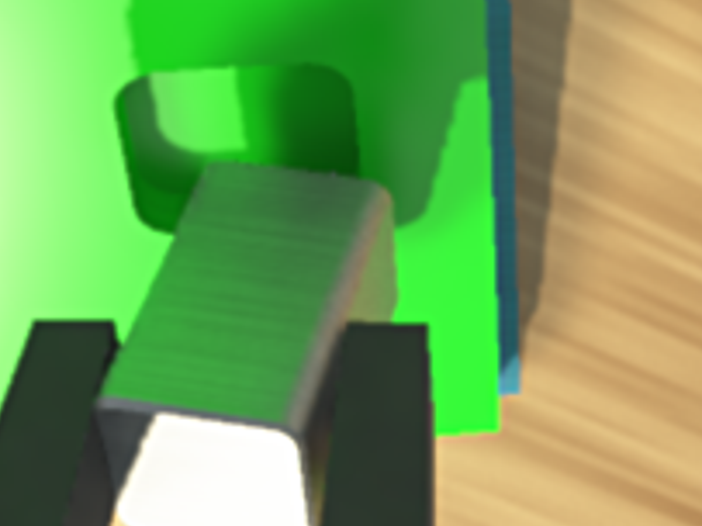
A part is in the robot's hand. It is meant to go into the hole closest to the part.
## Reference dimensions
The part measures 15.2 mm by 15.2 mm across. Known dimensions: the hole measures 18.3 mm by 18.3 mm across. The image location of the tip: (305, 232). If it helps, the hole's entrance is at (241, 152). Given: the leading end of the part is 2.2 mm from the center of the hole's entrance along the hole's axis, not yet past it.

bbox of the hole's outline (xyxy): [106, 59, 365, 239]
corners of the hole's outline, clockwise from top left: (106, 76), (350, 59), (365, 221), (138, 239)
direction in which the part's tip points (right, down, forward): [0.17, -0.58, 0.79]
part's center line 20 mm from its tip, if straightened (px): (302, 444)
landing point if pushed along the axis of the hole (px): (305, 211)

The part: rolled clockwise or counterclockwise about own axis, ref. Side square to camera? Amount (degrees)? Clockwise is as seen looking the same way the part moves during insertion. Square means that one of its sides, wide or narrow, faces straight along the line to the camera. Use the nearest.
counterclockwise, 19.1°

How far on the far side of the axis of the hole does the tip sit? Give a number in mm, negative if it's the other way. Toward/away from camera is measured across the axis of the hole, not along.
7

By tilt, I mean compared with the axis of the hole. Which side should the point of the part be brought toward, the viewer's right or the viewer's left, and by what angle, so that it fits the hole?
The viewer's left, 16.5°

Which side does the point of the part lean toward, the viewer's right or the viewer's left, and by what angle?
The viewer's right, 16.5°
